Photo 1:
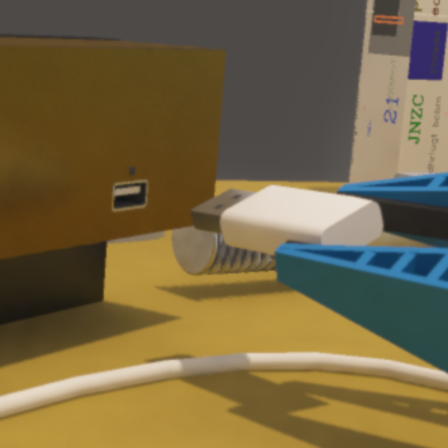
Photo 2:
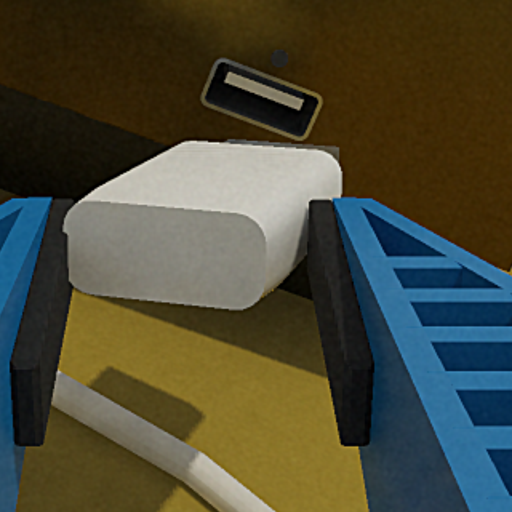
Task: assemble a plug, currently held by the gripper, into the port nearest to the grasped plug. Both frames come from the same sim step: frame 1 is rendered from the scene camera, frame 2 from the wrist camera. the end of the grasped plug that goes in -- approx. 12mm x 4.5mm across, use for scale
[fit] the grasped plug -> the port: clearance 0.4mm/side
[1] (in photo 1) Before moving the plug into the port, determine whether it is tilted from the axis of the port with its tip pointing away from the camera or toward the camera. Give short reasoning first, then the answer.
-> If it were straight, the plug would be seen about 60° from end-on
It's seen about 41° from end-on
Its rear end leans 60 - 41 = 19° toward the camera, so its tip points away from the camera
Final answer: Away

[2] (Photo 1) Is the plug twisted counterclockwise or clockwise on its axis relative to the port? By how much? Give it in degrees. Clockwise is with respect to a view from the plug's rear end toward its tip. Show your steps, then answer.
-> Across its tip, its midline runs from x=210, y=198 to x=214, y=218
Matched to the port, that would run from x=213, y=198 to x=212, y=219
So it's rolled about 21° counterclockwise
Final answer: 21° counterclockwise

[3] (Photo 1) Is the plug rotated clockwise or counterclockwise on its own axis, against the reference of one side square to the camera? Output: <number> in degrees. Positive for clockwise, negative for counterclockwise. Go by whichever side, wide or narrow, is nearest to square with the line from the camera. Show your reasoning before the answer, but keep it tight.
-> Across its tip, its midline runs from x=210, y=198 to x=214, y=218
Square to the camera, that would run from x=214, y=198 to x=210, y=219
So it's rolled about 31° counterclockwise
Final answer: -31

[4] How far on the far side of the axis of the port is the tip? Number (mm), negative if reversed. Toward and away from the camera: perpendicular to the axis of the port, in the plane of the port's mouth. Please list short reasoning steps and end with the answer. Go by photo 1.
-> Photo 1: tip at x=212, y=208, port at x=130, y=195
Photo 2: tip at x=282, y=163, port at x=261, y=99
Let g be the gap along the axis, d the offset away from photo 1's camera, and s the offset downward in photo 1
s ≈ 0.1 mm
In photo 1 it looks 17.8 mm out along the axis: 0.84 g + 0.55 d = 17.8
In photo 2 it looks 1.1 mm across the axis (right is positive): 0.76 d - 0.65 s = 1.1
Solving: g = 20.2 mm, d = 1.5 mm
Final answer: 1.5
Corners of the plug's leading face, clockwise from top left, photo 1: x=189, y=210, x=230, y=187, x=235, y=207, x=194, y=229
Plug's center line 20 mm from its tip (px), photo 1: x=276, y=219
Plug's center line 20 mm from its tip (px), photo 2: x=232, y=201
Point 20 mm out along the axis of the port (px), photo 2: x=270, y=155
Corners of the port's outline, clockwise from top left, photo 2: x=219, y=60, x=320, y=98, x=302, y=138, x=203, y=100
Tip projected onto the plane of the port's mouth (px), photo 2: x=271, y=106
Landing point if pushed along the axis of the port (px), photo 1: x=133, y=196

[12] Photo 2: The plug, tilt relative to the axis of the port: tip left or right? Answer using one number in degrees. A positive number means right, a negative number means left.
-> 15

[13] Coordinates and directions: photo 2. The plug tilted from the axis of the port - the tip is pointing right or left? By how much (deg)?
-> 15° right
